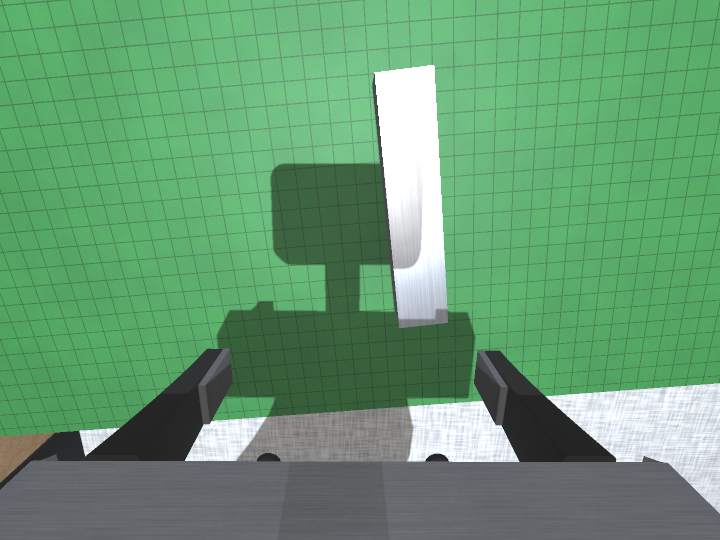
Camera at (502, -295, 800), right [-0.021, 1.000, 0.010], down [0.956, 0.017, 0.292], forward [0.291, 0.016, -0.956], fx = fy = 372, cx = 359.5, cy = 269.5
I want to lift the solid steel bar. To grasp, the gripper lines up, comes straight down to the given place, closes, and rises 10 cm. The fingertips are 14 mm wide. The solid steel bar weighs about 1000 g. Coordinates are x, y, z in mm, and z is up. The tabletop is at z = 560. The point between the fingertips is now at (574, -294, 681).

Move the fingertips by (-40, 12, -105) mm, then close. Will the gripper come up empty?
No.

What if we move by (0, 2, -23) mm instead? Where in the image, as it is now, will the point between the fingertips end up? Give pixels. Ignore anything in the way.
(357, 336)

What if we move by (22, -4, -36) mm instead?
(346, 365)
